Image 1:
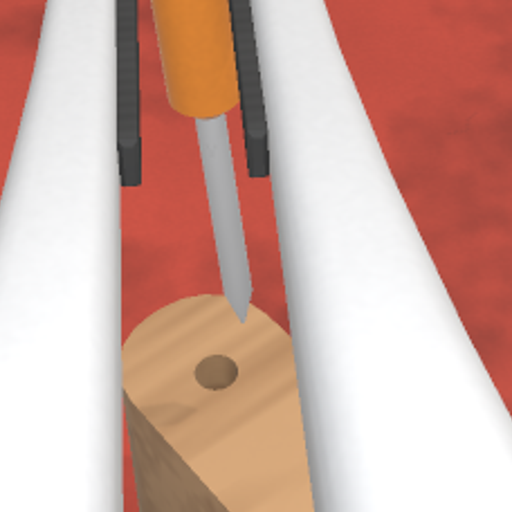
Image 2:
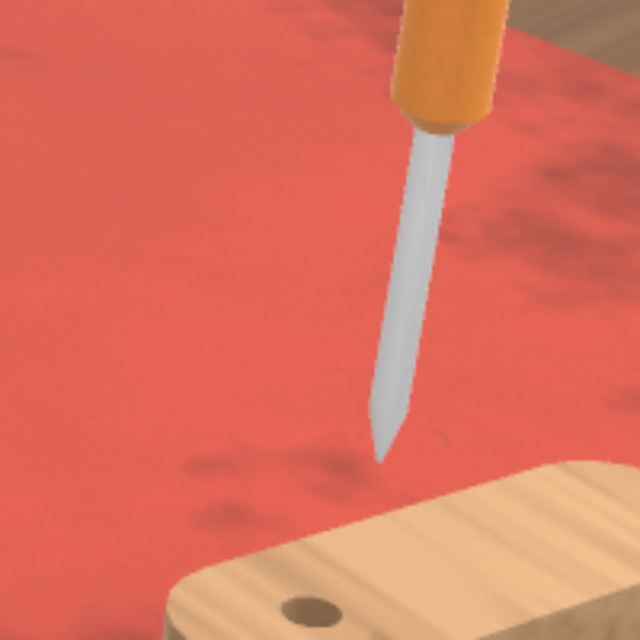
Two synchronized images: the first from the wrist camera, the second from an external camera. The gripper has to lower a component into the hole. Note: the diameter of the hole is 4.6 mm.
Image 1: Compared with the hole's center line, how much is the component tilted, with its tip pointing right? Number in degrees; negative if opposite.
+3
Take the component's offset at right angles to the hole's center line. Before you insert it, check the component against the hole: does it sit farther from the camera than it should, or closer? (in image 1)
Closer
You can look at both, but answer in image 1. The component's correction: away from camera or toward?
Away from the camera.
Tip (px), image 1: (243, 321)
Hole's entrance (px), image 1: (216, 372)
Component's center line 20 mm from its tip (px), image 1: (217, 165)
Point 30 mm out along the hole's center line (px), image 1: (192, 148)
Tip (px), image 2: (379, 460)
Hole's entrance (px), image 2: (311, 612)
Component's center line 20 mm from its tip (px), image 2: (421, 214)
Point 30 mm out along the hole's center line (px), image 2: (369, 237)
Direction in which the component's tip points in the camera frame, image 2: [-0.16, 0.83, 0.54]
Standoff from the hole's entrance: 1.1 cm
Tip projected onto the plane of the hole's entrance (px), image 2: (358, 592)
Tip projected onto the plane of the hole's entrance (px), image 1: (250, 400)
